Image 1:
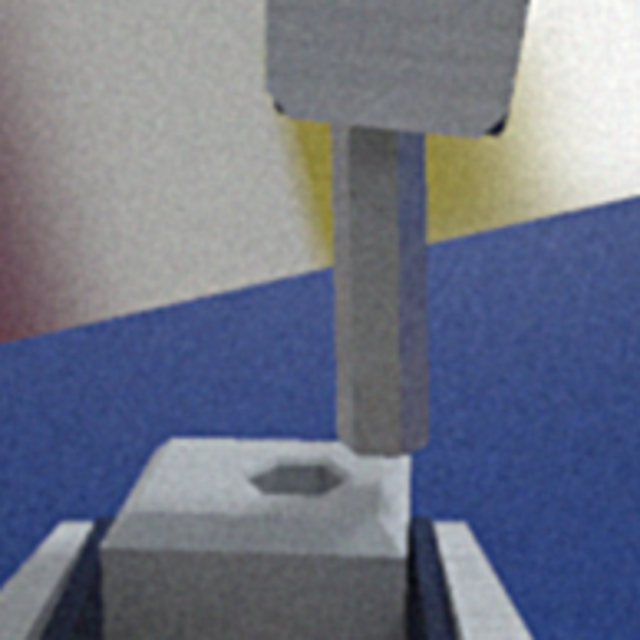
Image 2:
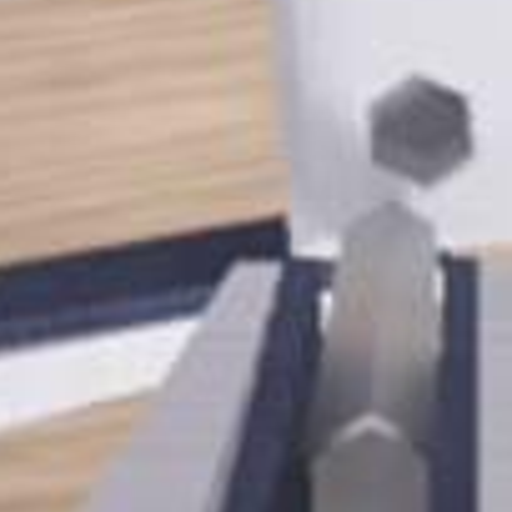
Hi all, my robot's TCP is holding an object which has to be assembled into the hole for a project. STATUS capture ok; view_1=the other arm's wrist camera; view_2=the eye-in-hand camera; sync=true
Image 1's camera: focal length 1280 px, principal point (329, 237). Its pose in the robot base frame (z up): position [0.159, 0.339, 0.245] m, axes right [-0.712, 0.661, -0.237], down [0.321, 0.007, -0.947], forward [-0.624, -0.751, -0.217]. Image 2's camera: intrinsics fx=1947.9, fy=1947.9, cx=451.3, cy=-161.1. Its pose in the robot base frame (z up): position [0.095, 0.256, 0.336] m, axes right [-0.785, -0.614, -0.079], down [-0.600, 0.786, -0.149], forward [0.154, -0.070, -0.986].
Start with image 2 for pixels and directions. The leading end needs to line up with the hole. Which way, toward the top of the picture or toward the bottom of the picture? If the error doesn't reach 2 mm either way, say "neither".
up
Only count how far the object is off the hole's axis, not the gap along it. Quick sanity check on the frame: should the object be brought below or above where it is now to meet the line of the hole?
Above
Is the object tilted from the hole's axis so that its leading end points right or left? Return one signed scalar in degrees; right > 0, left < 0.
-2
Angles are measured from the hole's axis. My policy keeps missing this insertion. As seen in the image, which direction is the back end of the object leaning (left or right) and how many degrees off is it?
Right, 2 degrees
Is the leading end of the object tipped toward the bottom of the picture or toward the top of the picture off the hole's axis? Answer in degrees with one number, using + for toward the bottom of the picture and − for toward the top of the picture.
1
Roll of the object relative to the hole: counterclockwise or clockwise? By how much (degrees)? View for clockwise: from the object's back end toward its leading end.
5 degrees clockwise
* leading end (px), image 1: (382, 445)
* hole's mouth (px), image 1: (296, 475)
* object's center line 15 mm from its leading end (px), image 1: (379, 246)
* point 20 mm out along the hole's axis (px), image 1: (294, 220)
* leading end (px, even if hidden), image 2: (390, 249)
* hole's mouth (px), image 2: (418, 131)
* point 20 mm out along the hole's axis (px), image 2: (405, 213)
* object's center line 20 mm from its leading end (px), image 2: (382, 346)
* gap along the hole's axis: 3 mm
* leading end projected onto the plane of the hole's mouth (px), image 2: (393, 233)
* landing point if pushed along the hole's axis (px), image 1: (382, 489)
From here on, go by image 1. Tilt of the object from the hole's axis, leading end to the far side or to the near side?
near side
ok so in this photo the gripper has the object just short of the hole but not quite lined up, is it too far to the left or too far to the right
too far to the right
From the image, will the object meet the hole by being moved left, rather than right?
Yes
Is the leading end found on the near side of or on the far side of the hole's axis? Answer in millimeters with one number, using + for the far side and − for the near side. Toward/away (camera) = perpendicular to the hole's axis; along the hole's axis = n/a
-3
